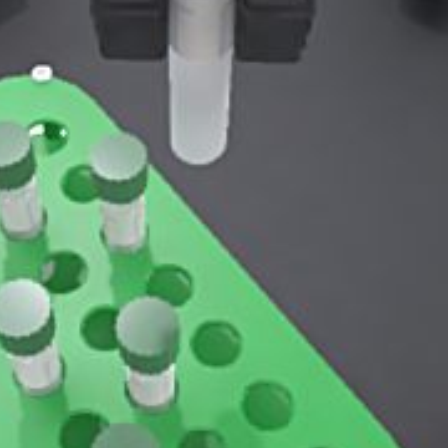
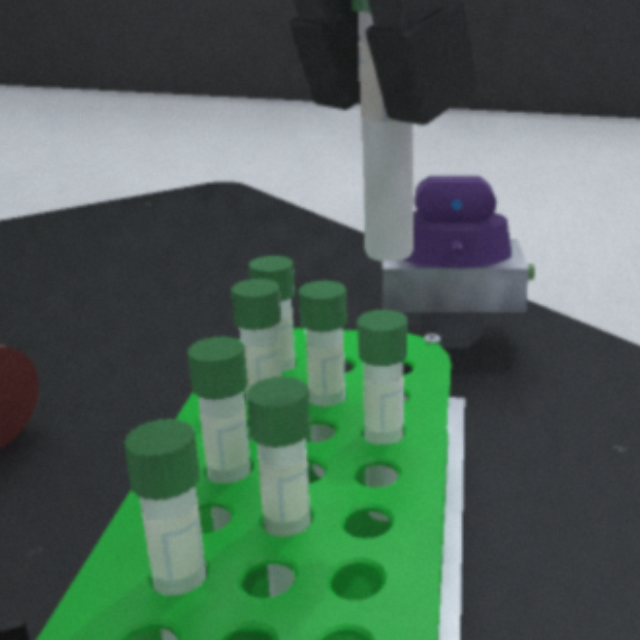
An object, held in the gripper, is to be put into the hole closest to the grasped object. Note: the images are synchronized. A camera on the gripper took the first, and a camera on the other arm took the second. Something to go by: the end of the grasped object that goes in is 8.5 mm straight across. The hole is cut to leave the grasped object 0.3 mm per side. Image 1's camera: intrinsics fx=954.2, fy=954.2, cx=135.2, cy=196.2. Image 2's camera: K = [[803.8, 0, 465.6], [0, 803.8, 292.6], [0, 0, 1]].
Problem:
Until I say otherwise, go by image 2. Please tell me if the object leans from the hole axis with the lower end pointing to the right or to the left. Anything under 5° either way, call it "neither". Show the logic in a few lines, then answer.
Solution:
Lower end at (389, 253)
20 mm back along its center line: (387, 143)
If it were straight, that would be at (388, 143)
The difference has a component of 0.7 px to the left
At about 5.9 px/mm, that's 0.7 / 5.9 = 0.1 mm
Its tail end leans asin(0.1 / 20) = 0° that way
Answer: neither
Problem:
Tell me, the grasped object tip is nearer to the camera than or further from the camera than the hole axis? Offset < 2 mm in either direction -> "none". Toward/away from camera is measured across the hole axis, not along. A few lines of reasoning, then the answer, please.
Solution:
Image 2: lower end at (389, 253), hole at (376, 472)
Image 1: lower end at (198, 143), hole at (168, 286)
Let g be the gap along the axis, d the offset away from image 2's camera, and s the offset to the right in image 2
s ≈ 3.0 mm
In image 2 it looks 38.3 mm out along the axis: 0.81 g + 0.58 d - 0.01 s = 38.3
In image 1 it looks 4.8 mm across the axis (right is positive): -0.67 d + 0.74 s = 4.8
Solving: g = 50.1 mm, d = -3.9 mm
Answer: nearer
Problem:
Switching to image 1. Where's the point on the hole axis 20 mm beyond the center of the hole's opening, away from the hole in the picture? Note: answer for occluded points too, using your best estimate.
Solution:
(168, 236)
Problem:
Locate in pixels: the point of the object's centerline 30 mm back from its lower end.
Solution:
(201, 8)
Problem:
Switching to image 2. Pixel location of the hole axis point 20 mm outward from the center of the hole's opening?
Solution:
(374, 388)
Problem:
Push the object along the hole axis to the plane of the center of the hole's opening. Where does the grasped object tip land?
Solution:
(391, 483)
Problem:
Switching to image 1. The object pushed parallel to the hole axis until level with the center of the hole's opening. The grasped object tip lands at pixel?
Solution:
(193, 290)
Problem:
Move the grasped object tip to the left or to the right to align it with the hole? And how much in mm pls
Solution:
left, 4.9 mm
